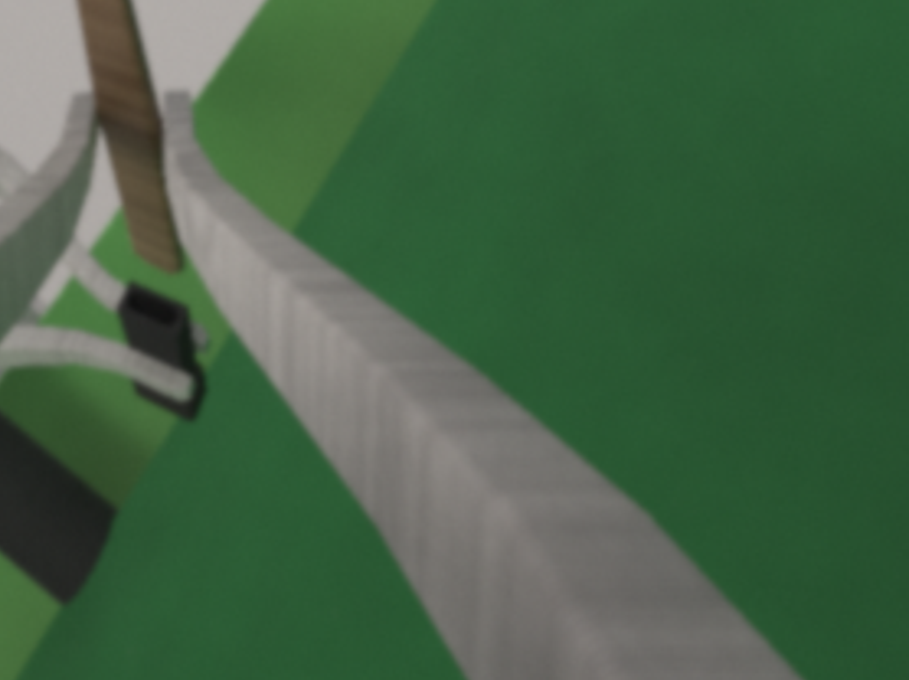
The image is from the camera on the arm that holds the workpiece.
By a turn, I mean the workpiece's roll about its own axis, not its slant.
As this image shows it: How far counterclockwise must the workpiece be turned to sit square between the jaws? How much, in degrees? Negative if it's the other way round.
28
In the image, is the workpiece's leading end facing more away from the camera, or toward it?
away
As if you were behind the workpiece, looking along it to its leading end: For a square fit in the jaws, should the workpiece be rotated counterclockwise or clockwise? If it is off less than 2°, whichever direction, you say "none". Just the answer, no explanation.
counterclockwise
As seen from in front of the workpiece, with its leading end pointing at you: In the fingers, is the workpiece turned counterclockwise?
yes
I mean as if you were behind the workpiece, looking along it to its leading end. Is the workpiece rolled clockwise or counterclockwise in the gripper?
clockwise
